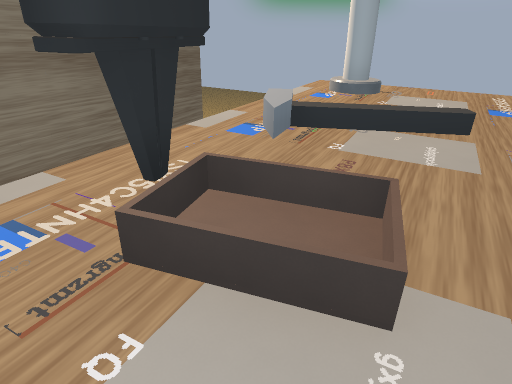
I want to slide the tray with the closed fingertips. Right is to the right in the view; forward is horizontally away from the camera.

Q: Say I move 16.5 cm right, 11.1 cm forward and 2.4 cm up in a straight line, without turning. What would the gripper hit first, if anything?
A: Nothing
